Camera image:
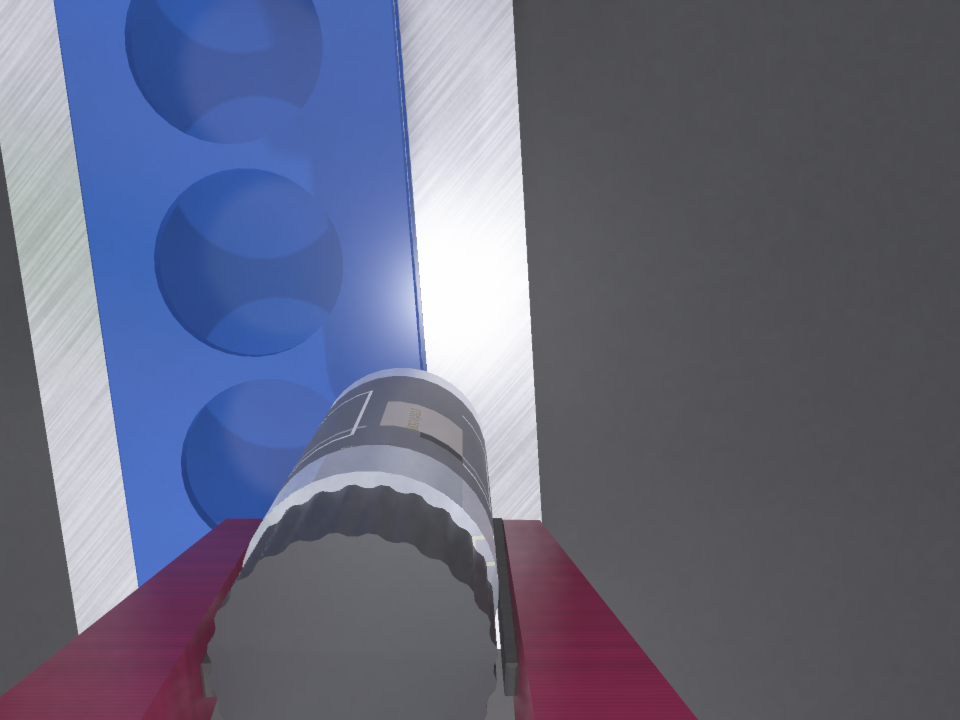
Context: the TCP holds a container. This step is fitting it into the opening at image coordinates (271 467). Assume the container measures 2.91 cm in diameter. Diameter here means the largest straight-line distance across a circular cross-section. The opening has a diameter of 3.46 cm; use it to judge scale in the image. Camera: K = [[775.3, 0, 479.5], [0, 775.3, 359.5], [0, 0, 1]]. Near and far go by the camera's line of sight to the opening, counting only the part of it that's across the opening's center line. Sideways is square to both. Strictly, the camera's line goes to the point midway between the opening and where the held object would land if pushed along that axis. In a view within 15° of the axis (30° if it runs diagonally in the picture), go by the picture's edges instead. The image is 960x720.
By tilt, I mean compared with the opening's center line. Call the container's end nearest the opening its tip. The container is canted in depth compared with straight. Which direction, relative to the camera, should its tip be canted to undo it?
Away from the camera
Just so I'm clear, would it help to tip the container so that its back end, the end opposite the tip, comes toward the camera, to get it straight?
Yes
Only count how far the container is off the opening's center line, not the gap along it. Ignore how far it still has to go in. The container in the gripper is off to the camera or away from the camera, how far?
To the camera, 18.7 mm.
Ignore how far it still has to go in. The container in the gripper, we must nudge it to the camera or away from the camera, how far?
Away from the camera, 18.7 mm.
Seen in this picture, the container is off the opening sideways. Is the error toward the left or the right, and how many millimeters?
Toward the right, 19.3 mm
